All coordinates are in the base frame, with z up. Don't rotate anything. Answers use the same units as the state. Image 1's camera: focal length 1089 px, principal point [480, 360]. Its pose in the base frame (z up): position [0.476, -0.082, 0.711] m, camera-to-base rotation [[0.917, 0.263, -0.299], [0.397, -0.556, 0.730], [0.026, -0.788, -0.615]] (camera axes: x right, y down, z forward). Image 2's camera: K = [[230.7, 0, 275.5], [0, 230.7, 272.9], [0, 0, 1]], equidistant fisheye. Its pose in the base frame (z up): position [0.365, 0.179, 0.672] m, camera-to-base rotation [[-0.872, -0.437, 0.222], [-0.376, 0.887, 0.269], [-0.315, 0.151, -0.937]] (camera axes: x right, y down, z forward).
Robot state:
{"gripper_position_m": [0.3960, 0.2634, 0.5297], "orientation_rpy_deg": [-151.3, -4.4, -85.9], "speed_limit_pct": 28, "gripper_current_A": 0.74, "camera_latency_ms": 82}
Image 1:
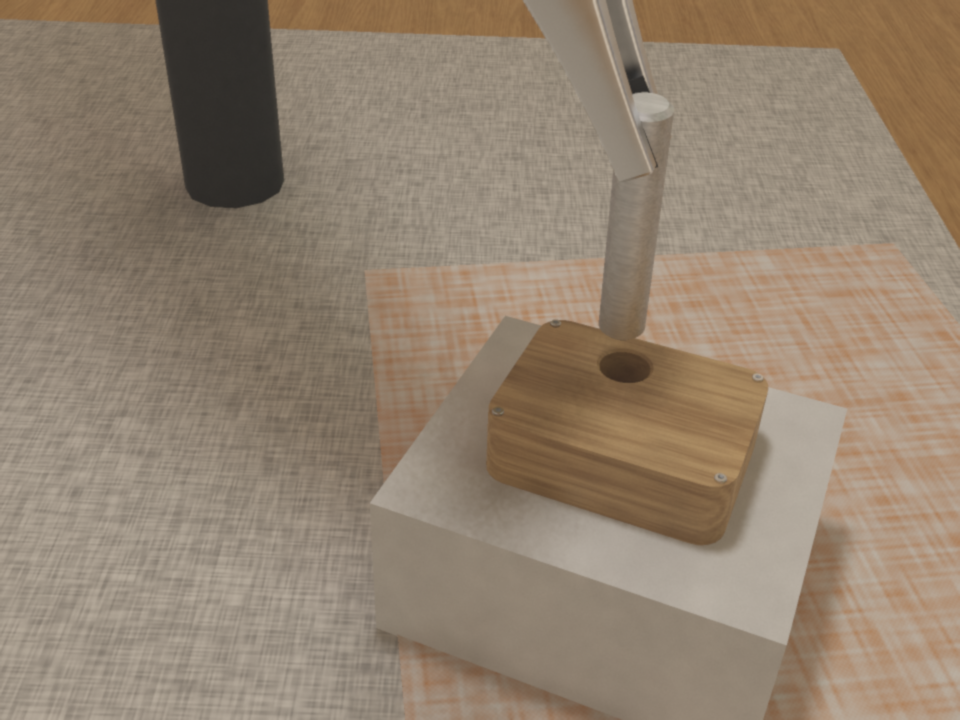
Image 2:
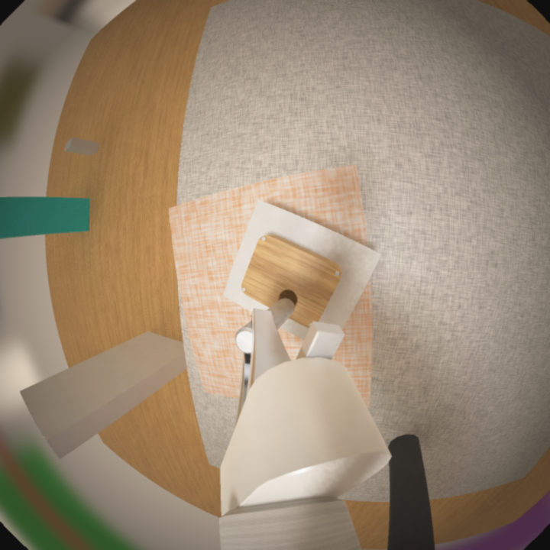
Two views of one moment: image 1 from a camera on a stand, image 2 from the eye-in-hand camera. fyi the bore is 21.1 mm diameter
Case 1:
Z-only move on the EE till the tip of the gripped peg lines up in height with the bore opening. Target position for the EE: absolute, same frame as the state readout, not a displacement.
[0.3960, 0.2634, 0.5136]
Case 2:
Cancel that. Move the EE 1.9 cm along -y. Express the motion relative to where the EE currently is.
[0.0000, -0.0190, 0.0000]
